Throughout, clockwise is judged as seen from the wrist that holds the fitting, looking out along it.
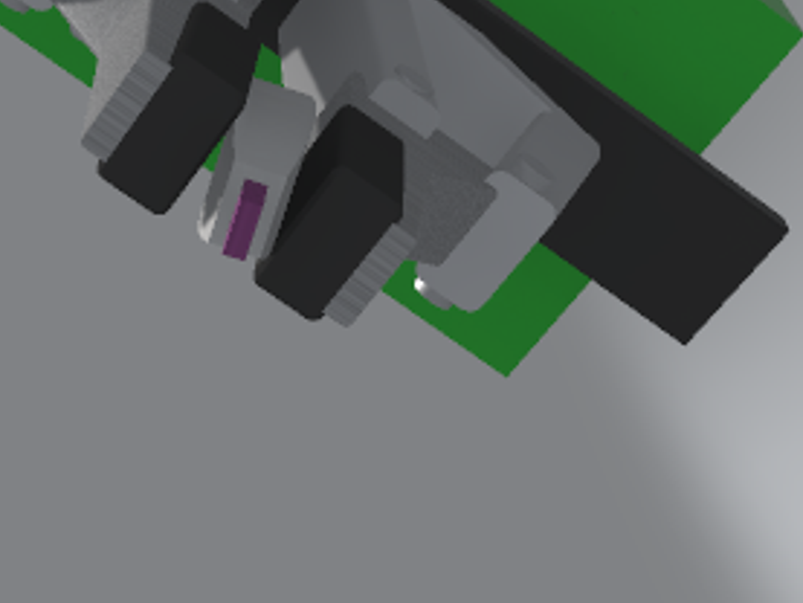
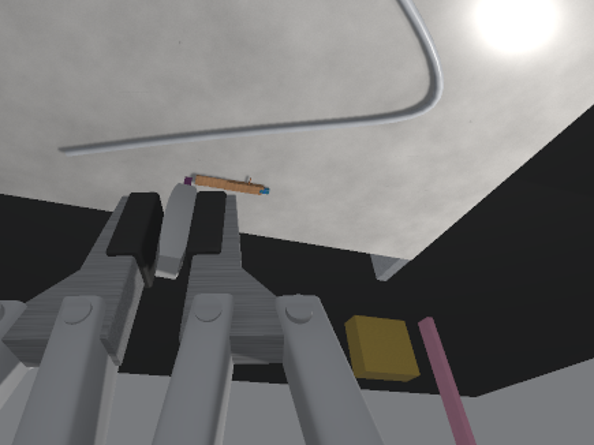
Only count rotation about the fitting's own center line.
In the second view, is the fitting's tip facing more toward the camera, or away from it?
away
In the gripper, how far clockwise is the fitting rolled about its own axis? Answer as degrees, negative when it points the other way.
18
